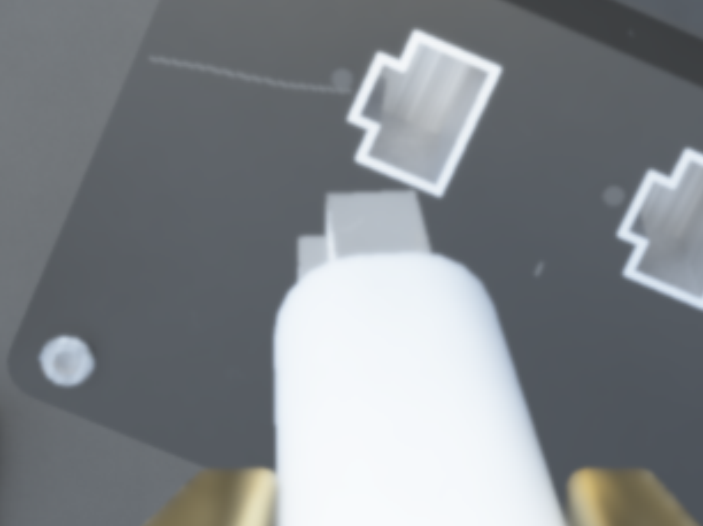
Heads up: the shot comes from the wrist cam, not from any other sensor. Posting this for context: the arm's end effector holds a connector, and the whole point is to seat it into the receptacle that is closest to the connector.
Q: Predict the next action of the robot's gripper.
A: Tilt the connector's tail end 7 deg to the left, pivoting on its leading end. Twist it 24 deg clockwise, as seen from its tail end. Move the connector 3.4 mm to the right and 2.8 mm nearer to the camera. Then slide it straight in.
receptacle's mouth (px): [427, 114]
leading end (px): [371, 263]
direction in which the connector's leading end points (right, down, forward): [-0.12, -0.19, 0.97]
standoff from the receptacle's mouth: 29.1 mm
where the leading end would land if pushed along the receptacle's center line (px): [388, 139]
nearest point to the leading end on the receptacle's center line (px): [419, 233]
